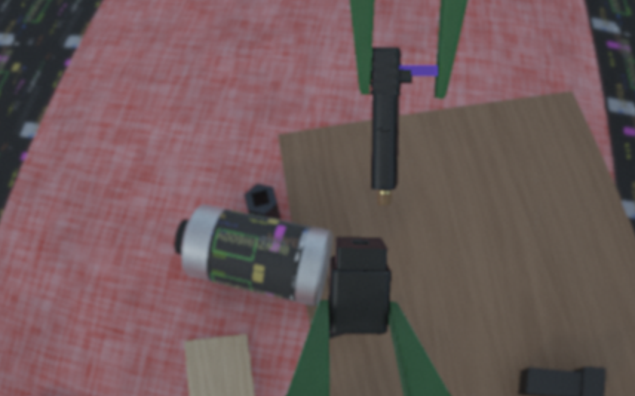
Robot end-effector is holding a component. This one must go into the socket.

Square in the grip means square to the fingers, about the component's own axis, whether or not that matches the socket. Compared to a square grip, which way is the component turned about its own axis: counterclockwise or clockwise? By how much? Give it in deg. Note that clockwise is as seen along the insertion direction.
Unclear from this view: probably between 28 degrees clockwise and 4 degrees counterclockwise. I'd look again from closer, or from another side.

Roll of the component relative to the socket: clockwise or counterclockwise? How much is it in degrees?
Unclear from this view: somewhere between 41 degrees clockwise and 9 degrees clockwise. A closer look or another angle would help.

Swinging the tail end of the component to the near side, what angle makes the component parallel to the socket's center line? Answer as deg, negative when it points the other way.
-4

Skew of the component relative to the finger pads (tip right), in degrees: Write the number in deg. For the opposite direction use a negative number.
+2

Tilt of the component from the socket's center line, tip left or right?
Right

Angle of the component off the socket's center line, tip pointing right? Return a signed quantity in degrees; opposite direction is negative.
+2
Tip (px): (384, 203)
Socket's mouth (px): (360, 242)
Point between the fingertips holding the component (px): (402, 95)
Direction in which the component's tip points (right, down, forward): [-0.01, 0.99, 0.12]
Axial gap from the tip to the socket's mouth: 11 mm
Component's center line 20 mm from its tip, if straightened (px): (387, 131)
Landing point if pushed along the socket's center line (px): (382, 241)
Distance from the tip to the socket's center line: 6 mm
